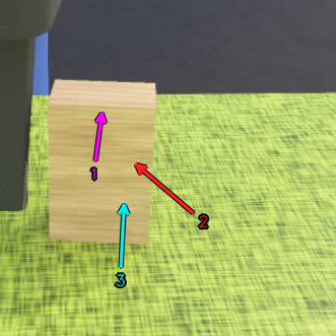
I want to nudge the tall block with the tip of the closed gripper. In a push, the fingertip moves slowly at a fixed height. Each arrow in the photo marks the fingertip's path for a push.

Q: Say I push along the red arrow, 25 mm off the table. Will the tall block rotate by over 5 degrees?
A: Yes
